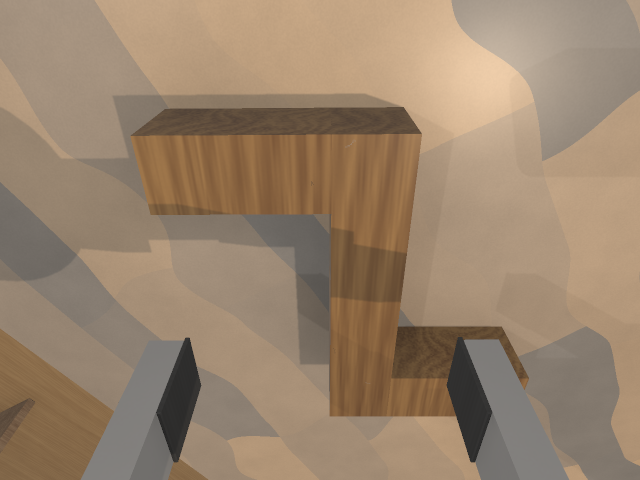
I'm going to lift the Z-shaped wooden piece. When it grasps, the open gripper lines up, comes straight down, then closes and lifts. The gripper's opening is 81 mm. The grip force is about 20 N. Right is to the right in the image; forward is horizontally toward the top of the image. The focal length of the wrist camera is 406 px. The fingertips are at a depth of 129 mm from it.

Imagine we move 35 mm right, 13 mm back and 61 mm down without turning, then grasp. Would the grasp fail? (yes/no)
no

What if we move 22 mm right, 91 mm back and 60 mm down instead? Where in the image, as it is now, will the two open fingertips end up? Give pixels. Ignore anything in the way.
(289, 391) and (434, 391)

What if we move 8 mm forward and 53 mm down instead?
(226, 249) and (420, 248)

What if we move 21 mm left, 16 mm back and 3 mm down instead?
(145, 385) and (380, 385)

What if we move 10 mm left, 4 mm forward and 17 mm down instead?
(176, 316) and (410, 315)

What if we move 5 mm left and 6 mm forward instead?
(177, 348) and (439, 348)

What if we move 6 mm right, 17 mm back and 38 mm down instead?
(241, 319) and (435, 318)
